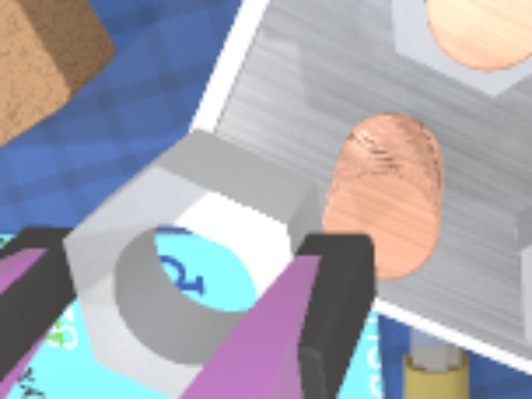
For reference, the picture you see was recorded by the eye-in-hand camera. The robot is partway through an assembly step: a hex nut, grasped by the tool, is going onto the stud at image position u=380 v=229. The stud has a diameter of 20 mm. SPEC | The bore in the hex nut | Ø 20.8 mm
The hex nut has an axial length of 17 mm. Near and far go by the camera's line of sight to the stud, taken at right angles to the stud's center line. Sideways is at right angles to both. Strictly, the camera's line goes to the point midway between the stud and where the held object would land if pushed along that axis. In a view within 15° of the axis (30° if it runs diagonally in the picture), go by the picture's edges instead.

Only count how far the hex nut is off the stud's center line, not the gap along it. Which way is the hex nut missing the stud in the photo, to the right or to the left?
It's missing it to the left.

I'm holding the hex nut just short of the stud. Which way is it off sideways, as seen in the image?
Left.

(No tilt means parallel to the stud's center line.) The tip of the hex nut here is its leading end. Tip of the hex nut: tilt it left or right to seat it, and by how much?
Left by 6°

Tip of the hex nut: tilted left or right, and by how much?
Right by 6°
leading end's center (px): (221, 247)
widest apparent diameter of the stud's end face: 111 px
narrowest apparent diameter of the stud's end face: 101 px
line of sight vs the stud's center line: 24 deg
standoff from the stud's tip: 19.2 mm
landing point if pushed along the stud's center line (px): (244, 197)
